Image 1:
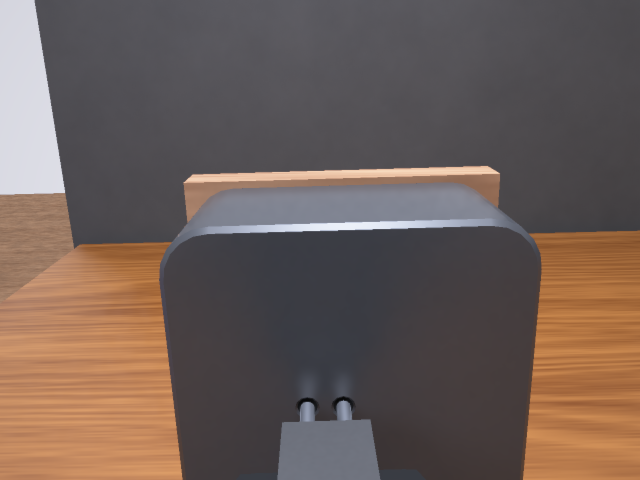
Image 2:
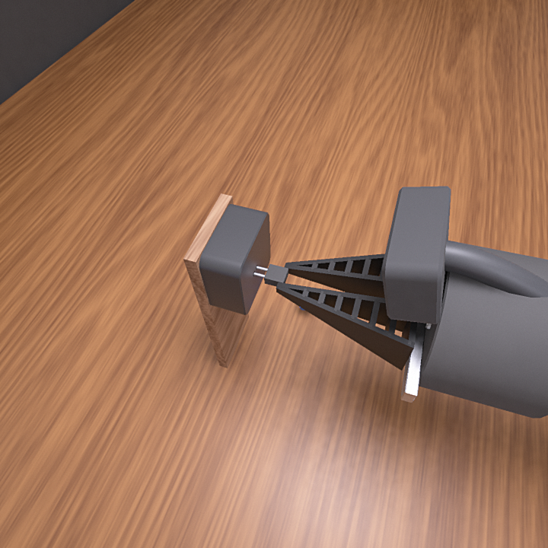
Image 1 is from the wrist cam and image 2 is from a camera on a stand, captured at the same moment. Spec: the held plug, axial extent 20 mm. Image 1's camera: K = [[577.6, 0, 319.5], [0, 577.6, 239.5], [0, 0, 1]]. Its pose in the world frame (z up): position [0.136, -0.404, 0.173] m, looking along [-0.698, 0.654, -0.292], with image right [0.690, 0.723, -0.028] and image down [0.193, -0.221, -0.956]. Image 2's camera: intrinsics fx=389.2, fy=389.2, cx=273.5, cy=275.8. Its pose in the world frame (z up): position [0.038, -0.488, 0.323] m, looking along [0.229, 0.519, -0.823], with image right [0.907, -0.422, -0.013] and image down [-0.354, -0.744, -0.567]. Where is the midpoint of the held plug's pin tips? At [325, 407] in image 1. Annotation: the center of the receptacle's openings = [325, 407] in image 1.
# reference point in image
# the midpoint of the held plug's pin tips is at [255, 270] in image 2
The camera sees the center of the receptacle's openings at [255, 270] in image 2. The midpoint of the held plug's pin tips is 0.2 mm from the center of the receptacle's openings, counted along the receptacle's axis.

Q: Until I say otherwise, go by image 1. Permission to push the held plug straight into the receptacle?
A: Yes. It's lined up and straight, so slide it straight in.

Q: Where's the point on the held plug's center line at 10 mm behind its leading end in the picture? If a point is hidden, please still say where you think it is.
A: [327, 453]

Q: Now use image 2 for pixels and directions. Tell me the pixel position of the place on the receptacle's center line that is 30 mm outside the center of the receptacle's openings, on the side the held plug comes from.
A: [302, 283]

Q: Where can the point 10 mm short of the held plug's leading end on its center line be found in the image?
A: [271, 274]

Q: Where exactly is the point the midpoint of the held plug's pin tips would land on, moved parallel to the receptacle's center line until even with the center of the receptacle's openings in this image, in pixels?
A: [255, 270]

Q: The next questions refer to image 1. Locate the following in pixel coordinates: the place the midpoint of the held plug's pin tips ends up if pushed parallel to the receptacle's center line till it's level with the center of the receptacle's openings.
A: [325, 406]

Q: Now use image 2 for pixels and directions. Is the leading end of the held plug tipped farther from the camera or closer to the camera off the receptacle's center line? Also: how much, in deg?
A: 0.0°

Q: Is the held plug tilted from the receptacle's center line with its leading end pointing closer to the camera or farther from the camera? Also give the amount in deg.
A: 0.0°
